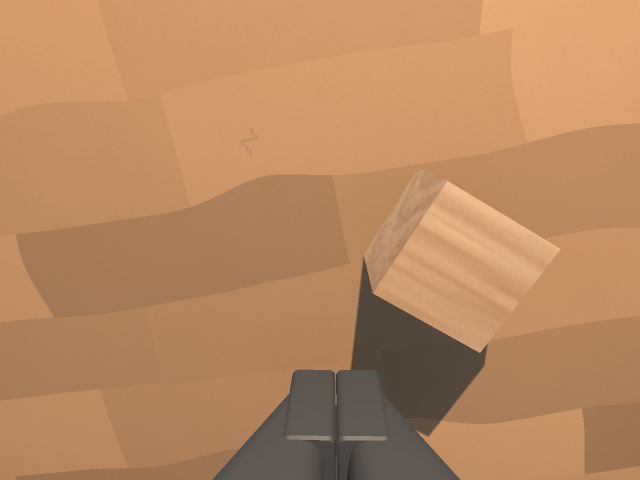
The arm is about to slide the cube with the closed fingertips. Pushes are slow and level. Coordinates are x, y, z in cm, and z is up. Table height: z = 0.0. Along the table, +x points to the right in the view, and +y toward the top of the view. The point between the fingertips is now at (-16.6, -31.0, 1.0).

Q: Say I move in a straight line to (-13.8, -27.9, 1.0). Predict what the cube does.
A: It slides, and turns counterclockwise by about 30° (seen from above).
